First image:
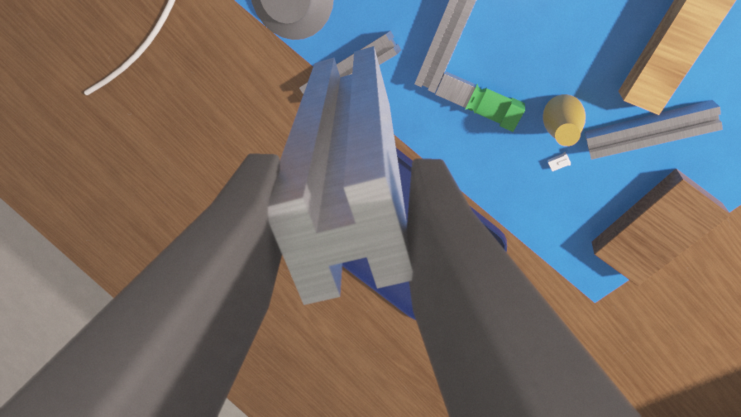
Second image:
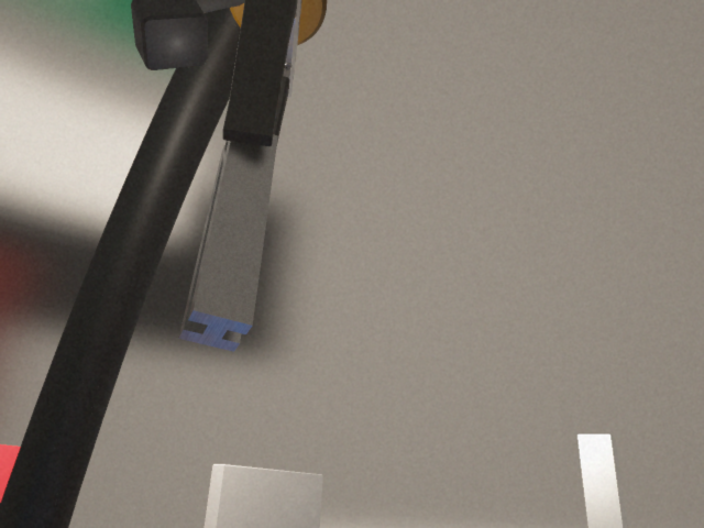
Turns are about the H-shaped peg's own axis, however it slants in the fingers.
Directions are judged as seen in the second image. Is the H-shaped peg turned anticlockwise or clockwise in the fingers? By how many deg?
clockwise, 17°
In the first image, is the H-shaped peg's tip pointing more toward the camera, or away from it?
away
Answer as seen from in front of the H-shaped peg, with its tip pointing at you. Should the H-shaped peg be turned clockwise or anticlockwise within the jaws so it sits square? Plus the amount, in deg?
anticlockwise, 17°
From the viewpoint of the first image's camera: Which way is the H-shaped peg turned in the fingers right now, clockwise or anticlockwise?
anticlockwise
